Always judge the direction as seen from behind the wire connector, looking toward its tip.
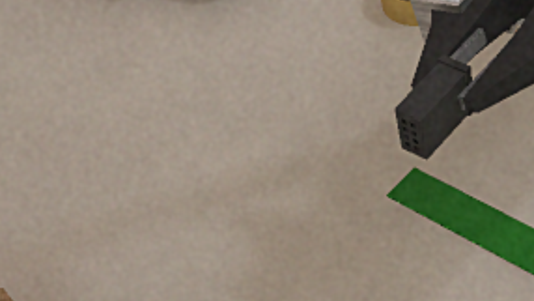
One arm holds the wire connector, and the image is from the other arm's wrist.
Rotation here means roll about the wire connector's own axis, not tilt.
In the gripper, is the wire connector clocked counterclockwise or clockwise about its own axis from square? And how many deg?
13 degrees counterclockwise
